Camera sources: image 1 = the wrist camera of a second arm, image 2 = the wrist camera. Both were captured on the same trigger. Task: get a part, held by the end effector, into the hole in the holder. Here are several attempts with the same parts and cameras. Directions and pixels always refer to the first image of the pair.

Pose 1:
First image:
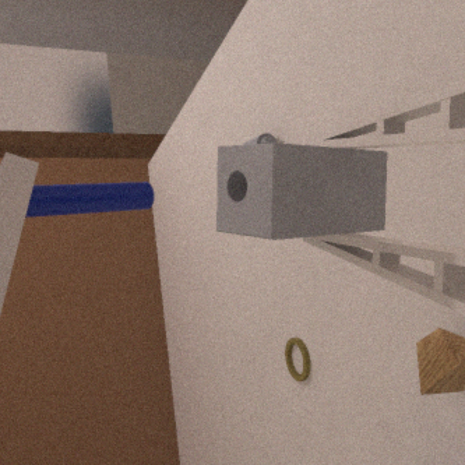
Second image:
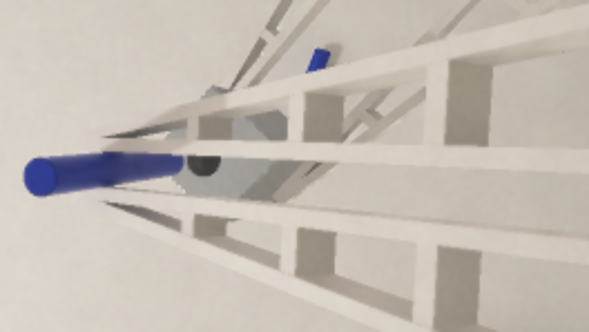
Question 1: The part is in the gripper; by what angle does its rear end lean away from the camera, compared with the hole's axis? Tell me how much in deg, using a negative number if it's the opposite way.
3
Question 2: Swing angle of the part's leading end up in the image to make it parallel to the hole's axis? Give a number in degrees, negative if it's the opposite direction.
-2
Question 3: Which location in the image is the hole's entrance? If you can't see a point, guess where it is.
(236, 186)
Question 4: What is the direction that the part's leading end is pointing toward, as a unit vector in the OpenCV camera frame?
[0.80, -0.06, 0.60]

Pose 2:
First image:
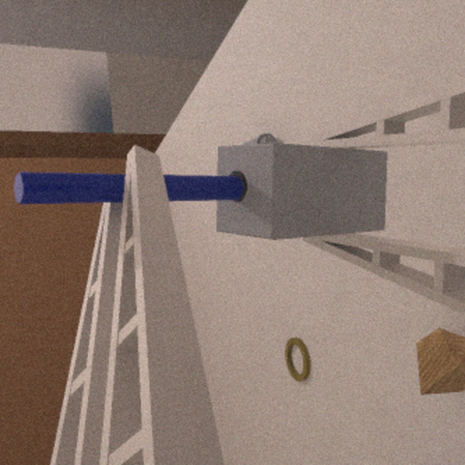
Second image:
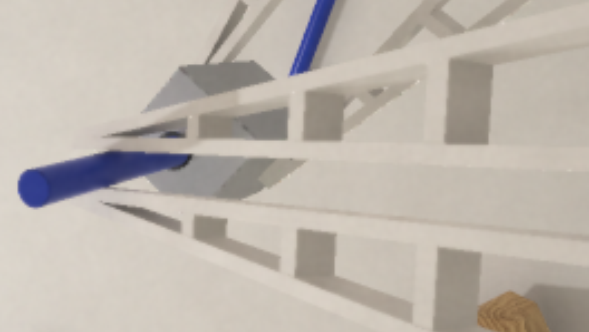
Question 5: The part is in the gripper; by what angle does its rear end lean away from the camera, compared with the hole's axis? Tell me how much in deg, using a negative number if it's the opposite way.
0
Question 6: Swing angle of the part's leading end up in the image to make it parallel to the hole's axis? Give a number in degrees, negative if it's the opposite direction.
0
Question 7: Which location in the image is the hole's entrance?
(236, 186)
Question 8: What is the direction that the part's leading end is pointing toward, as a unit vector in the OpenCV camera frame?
[0.77, -0.02, 0.64]

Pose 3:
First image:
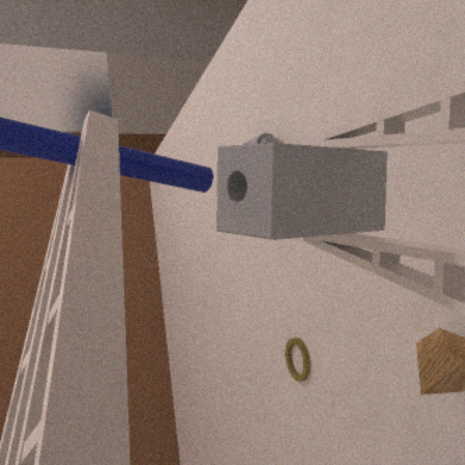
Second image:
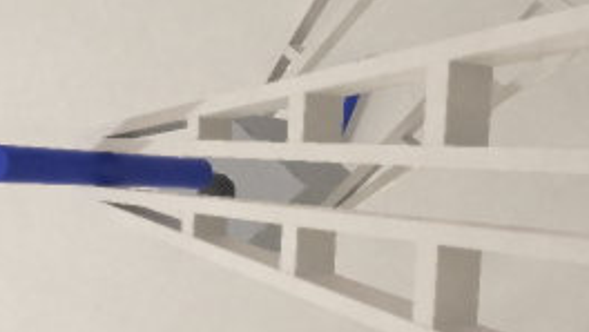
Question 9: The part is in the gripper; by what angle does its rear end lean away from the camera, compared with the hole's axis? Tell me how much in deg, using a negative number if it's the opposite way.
8
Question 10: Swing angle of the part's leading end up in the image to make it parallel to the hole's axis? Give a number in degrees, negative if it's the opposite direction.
11
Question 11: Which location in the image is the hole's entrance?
(236, 186)
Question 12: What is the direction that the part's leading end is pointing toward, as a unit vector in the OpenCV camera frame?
[0.84, 0.17, 0.52]
